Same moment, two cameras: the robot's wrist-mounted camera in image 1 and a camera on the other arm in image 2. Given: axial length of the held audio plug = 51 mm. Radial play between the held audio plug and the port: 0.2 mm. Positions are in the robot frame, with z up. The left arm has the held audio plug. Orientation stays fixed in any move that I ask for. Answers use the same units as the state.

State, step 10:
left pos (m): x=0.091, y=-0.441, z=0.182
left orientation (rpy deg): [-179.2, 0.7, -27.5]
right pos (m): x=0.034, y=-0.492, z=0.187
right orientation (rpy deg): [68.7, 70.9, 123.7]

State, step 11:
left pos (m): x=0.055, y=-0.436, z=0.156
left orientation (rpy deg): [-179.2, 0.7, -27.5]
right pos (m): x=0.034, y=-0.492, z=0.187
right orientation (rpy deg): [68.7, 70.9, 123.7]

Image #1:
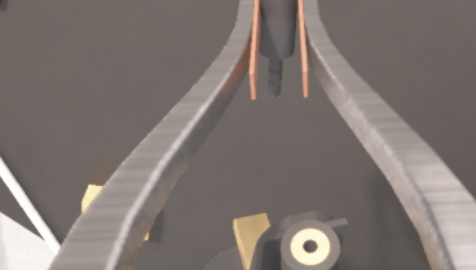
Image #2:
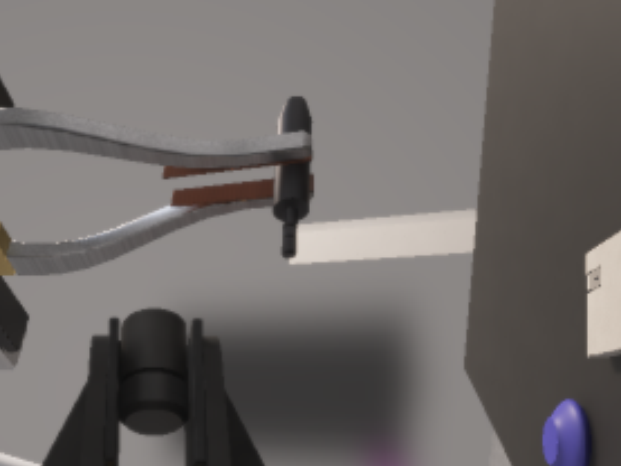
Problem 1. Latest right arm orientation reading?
[68.7, 70.9, 123.7]
